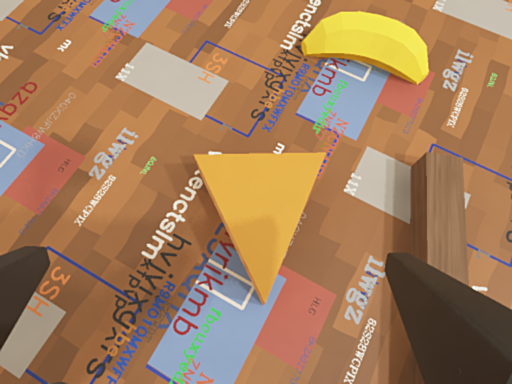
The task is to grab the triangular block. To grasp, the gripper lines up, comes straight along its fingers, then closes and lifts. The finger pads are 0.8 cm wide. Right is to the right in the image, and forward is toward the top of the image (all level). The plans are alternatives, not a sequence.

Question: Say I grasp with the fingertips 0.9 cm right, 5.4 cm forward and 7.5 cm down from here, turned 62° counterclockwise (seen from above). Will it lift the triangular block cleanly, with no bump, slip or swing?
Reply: No

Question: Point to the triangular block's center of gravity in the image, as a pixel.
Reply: (260, 206)

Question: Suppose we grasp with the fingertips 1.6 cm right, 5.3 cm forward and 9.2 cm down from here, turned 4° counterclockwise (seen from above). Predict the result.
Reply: It's held firmly, and lifts cleanly.

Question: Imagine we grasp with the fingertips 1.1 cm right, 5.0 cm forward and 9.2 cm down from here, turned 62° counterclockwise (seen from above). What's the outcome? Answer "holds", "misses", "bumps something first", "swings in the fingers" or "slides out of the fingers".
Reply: holds
